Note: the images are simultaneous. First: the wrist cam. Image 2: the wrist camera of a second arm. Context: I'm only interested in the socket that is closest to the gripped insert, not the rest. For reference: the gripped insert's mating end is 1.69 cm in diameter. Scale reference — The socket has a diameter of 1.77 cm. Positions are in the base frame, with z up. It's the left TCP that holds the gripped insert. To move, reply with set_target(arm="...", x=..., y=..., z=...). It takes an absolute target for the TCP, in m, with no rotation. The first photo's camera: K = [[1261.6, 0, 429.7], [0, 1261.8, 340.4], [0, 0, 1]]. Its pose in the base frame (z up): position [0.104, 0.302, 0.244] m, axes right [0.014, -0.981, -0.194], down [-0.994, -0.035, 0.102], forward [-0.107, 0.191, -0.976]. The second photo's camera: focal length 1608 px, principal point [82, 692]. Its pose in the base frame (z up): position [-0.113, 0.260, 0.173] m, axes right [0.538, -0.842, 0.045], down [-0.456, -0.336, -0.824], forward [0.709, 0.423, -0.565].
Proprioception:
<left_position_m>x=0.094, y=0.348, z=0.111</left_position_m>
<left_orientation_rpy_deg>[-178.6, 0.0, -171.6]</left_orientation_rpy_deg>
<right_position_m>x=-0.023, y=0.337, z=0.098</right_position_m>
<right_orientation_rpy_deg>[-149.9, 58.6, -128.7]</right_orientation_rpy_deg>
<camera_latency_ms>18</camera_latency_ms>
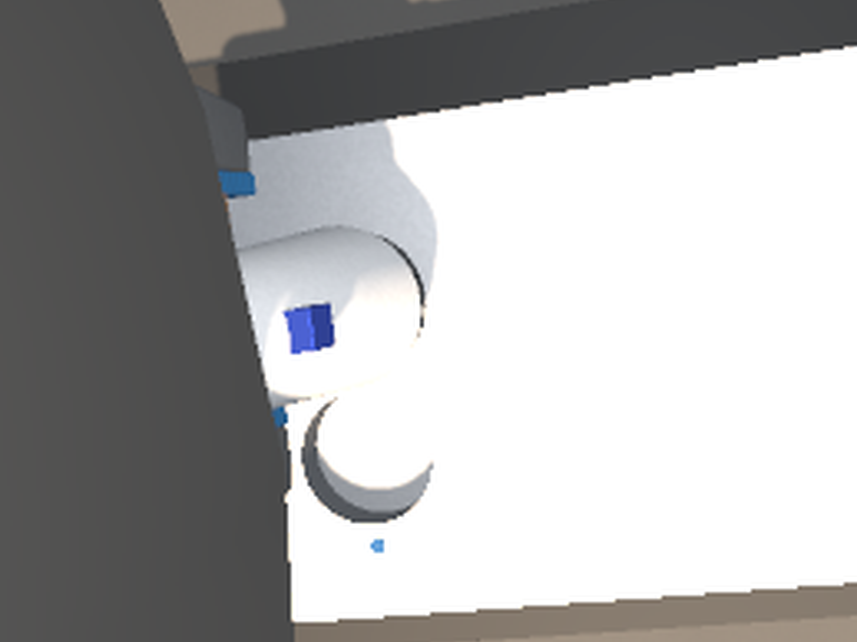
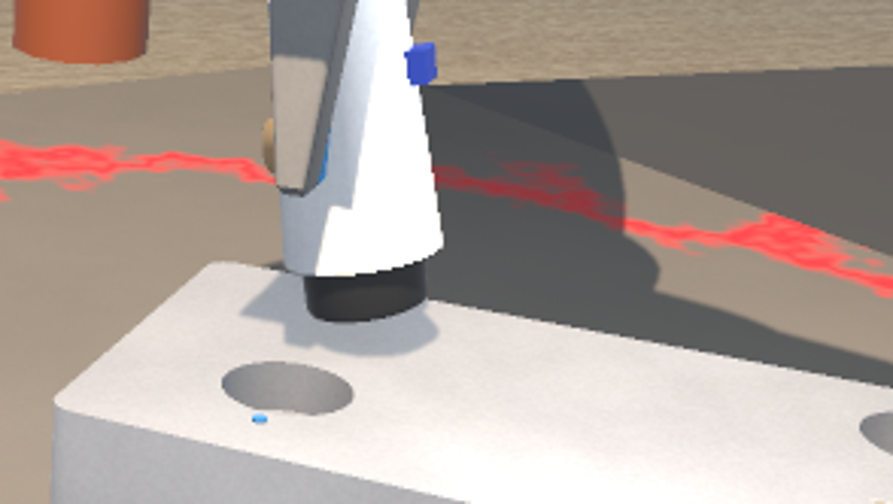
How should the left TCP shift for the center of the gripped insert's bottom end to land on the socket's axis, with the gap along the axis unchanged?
set_target(arm="left", x=0.073, y=0.349, z=0.111)
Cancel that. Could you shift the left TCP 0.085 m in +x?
set_target(arm="left", x=0.179, y=0.348, z=0.111)
